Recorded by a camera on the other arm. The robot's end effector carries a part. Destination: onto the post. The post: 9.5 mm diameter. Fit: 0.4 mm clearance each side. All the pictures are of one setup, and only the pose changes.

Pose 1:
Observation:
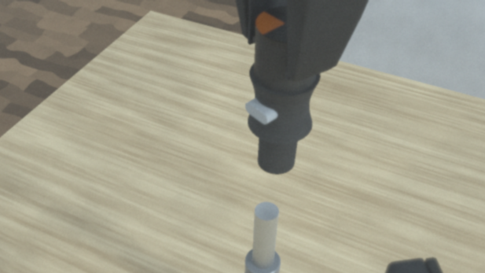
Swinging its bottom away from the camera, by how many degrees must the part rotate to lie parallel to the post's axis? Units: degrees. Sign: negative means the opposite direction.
-1

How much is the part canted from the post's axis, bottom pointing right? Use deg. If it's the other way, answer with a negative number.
0

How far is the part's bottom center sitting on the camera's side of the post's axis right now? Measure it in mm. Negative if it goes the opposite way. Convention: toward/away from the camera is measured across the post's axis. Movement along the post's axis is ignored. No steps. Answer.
-9

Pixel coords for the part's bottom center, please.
[276, 161]

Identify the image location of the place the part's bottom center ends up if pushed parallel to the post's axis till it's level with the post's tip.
[273, 194]

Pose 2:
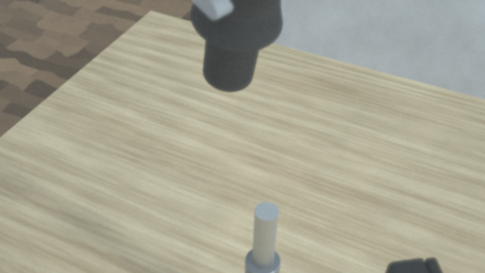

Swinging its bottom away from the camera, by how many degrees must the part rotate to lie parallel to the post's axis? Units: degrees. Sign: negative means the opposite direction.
-13

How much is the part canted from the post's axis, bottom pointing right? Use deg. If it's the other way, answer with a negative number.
-8

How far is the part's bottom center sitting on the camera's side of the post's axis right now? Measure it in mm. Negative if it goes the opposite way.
+10

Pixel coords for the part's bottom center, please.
[227, 72]

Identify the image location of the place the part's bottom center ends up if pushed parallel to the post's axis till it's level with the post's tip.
[229, 230]

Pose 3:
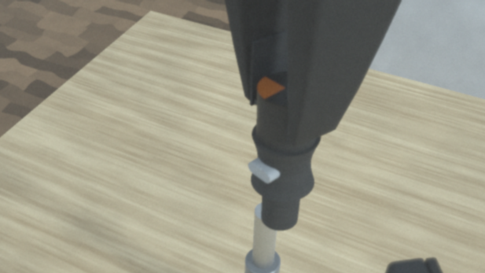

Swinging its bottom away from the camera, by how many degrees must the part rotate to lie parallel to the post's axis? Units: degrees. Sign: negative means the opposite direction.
+5

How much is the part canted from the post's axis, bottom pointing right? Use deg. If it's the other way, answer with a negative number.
+1

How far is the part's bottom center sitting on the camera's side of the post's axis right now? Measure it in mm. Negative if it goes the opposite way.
+5

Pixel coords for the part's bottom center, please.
[279, 217]

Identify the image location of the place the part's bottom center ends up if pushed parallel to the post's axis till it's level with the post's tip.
[278, 223]

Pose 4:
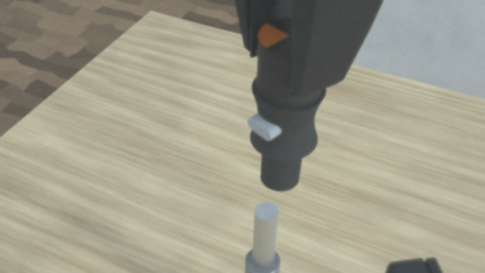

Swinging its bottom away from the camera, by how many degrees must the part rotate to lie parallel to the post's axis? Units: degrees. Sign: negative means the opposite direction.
0

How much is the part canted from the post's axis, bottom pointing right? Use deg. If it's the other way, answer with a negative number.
0

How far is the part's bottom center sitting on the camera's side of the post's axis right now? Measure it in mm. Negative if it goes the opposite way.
+1

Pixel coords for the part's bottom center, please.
[279, 177]

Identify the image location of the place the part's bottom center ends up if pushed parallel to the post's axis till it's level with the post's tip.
[276, 213]

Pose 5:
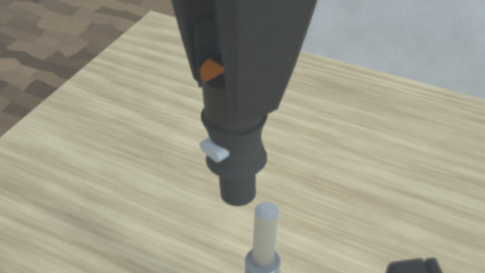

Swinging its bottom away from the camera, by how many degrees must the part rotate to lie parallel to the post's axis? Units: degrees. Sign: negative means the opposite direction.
0

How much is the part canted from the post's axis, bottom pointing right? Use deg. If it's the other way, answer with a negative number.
+2

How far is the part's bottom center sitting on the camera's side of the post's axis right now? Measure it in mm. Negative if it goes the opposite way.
-4

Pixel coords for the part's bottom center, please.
[238, 193]

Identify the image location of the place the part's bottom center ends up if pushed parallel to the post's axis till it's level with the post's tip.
[238, 201]

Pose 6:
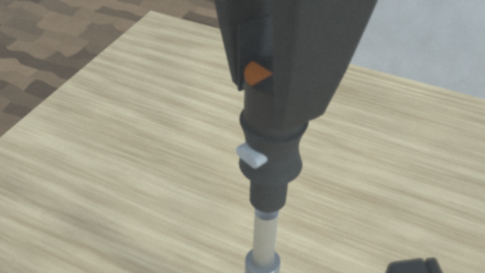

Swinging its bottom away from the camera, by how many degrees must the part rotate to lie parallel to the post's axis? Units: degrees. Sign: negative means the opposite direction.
0

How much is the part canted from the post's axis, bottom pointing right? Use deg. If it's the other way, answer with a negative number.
0

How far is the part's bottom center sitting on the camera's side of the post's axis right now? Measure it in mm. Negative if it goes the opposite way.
0

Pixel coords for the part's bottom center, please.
[267, 199]

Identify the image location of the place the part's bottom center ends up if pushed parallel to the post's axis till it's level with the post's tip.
[266, 211]

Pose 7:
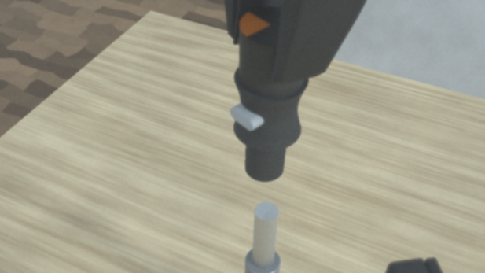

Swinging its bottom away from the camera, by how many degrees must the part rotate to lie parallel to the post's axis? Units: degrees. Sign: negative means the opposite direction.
-1

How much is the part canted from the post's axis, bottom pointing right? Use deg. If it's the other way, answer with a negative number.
0

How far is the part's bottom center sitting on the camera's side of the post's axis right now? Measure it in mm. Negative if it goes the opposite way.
-1

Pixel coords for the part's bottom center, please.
[264, 168]

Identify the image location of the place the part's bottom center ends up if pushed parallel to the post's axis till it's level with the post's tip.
[261, 208]

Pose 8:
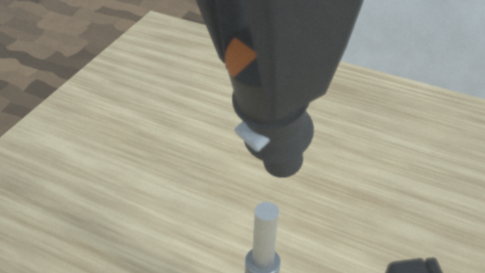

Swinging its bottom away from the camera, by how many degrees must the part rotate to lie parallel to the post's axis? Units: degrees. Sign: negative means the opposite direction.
-18

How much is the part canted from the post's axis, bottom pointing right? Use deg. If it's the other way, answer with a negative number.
+8

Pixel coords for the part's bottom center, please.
[283, 160]

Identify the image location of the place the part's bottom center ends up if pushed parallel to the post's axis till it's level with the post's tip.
[277, 211]
